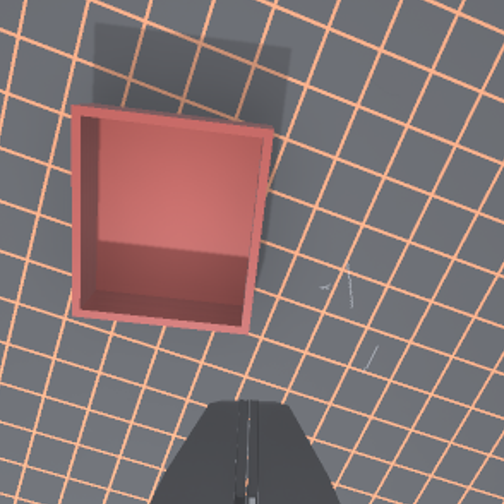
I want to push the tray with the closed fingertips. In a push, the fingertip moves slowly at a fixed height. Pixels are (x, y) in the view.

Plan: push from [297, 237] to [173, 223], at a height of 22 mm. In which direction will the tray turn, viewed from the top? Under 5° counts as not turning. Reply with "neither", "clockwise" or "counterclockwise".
neither

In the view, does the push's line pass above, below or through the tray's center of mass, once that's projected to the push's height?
Through it

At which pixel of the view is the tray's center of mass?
[173, 218]

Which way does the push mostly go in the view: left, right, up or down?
left
